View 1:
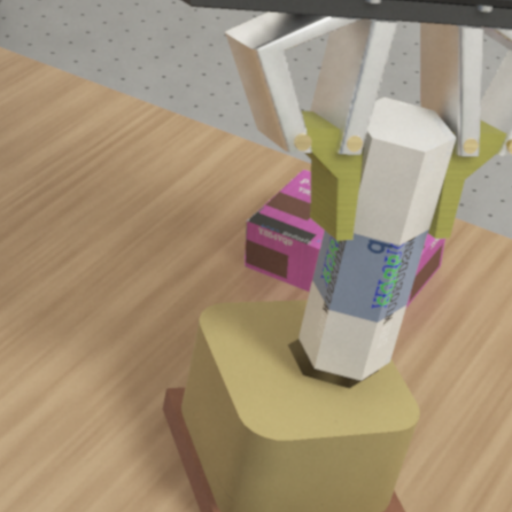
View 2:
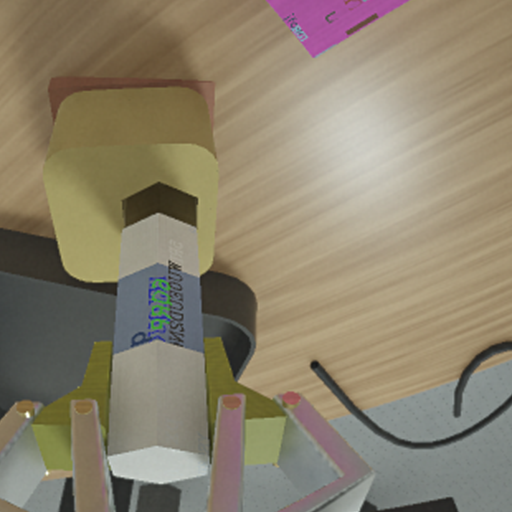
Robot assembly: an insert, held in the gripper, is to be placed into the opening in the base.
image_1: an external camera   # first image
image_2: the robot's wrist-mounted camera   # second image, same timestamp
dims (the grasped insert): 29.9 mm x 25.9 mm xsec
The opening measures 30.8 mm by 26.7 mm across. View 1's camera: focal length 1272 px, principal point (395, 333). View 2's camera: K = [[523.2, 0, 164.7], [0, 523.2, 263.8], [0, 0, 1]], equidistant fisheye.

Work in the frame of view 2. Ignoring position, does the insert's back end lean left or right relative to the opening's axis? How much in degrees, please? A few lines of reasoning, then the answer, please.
Tip at (160, 243)
50 mm back along its center line: (159, 365)
If it were straight, that would be at (163, 364)
The difference has a component of 3.7 px left
At about 3.39 px/mm, that's 3.7 / 3.39 = 1.1 mm
Its back end leans asin(1.1 / 50) = 1° that way, so its tip points right
=> 1° left
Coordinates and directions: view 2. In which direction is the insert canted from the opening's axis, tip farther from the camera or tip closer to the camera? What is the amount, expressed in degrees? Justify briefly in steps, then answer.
If it were straight, the insert would be seen about 46° from end-on
It's seen about 46° from end-on
Its back end leans 46 - 46 = 0°
=> 0°
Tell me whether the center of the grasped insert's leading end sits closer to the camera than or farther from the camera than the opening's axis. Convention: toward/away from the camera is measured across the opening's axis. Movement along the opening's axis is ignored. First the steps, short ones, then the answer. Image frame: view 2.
View 2: tip at (160, 243), opening at (160, 214)
View 1: tip at (344, 349), opening at (333, 357)
Let g be the gap along the axis, d the offset away from view 2's camera, and s the offset to the right in view 2
s ≈ -0.4 mm
In view 2 it looks 10.2 mm out along the axis: 0.67 g + 0.74 d = 10.2
In view 1 it looks 3.4 mm out along the axis: 0.8 g - 0.52 d + 0.3 s = 3.4
Solving: g = 8.4 mm, d = 6.2 mm
=> Farther
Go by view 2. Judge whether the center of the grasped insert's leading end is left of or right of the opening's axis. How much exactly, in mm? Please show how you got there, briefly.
Tip at (160, 243), opening at (160, 214)
Gap along the axis ≈ 8.4 mm
Pushed straight in, it lands at (159, 227)
Its miss has a component of 1.1 px left
Scale that way ≈ 2.75 px/mm
Offset = 1.1 / 2.75 = 0.4 mm
=> 0.4 mm left
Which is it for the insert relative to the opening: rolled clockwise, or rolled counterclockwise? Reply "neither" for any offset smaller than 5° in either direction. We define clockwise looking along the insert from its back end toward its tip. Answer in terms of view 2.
neither
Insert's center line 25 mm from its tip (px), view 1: (361, 286)
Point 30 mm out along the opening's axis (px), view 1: (354, 283)
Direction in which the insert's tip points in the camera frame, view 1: [-0.23, 0.78, 0.58]
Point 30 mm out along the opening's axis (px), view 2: (162, 278)
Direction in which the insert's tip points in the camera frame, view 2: [0.00, -0.74, 0.67]
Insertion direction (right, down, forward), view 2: [-0.02, -0.74, 0.67]
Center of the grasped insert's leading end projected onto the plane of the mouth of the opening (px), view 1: (338, 370)
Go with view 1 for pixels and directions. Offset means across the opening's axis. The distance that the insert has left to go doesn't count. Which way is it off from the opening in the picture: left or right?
Right
